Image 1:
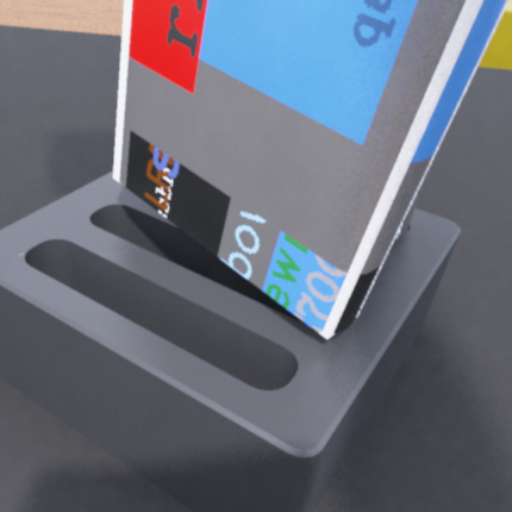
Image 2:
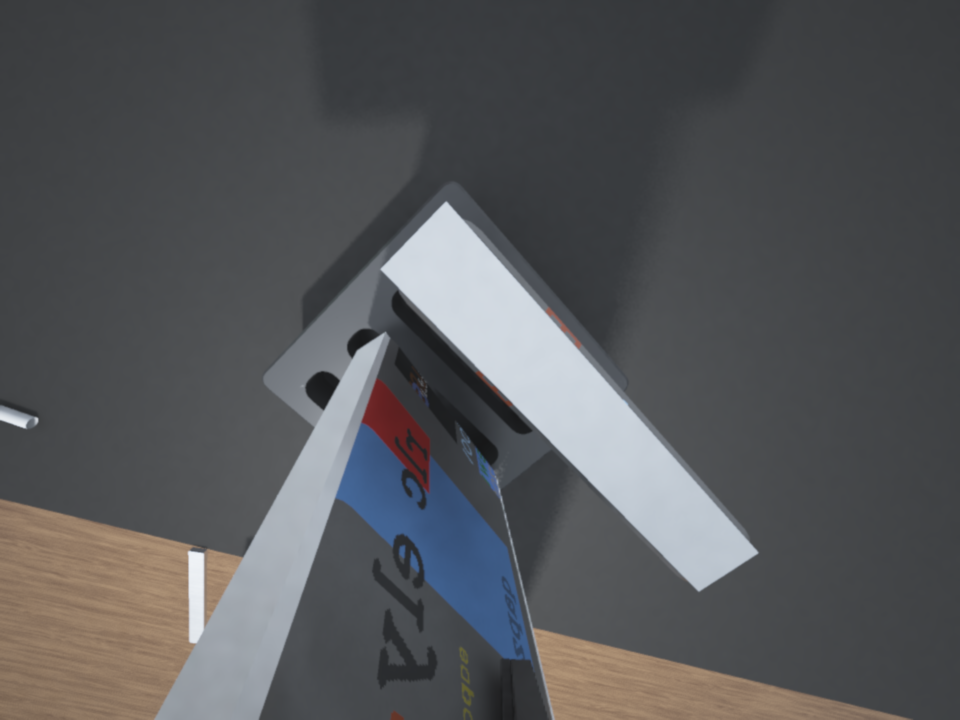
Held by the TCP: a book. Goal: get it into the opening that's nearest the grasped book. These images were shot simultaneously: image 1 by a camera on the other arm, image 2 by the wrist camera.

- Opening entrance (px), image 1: (205, 257)
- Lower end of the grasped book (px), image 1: (224, 241)
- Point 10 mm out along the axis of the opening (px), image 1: (208, 229)
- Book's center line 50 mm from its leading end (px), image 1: (265, 65)
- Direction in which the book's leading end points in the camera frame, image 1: [-0.14, 0.74, 0.66]
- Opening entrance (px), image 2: (426, 403)
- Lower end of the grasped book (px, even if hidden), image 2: (433, 420)
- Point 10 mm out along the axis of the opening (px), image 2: (423, 413)
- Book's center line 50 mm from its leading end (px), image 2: (433, 501)
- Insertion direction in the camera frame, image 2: [-0.01, -0.30, 0.95]
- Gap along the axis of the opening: 8.4 mm
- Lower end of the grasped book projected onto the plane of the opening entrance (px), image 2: (435, 412)
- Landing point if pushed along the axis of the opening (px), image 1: (222, 265)
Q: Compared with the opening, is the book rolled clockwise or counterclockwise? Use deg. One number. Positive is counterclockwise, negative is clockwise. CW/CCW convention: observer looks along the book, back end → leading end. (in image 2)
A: -11
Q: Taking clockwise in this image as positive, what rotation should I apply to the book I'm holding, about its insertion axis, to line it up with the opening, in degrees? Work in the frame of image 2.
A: -11°
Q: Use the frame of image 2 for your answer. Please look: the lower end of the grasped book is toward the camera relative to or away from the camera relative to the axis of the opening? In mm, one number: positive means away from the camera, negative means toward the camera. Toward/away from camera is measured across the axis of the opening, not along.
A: +3.2
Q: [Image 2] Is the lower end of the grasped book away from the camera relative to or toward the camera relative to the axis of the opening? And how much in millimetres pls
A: Away, 3.2 mm
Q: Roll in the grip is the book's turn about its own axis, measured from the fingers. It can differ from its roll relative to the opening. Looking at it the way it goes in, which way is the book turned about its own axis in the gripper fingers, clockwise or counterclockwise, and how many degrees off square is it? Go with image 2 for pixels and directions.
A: 31° counterclockwise
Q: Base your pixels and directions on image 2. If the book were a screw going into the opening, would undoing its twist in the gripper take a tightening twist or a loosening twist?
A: It would take a tightening twist of 31 degrees.
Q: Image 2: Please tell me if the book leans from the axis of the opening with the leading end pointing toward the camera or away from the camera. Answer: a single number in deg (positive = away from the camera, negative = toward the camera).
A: -3
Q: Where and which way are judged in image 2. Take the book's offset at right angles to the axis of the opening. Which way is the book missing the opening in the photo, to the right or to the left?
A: It's missing it to the right.
